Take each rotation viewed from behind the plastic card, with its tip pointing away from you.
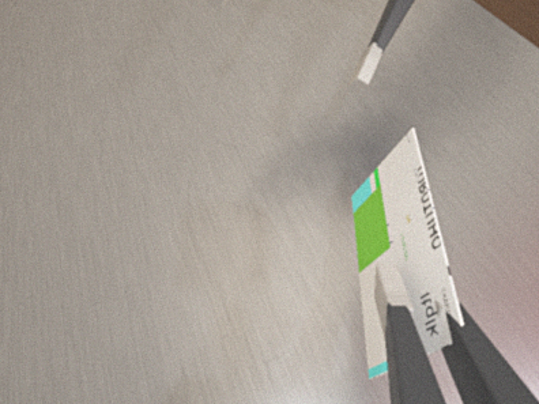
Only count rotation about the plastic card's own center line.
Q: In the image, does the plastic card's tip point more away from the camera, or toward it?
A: Away
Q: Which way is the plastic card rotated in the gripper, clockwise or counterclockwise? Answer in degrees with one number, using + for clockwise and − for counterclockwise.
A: 24
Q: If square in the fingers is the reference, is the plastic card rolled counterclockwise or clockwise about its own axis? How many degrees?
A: Clockwise, 24 degrees
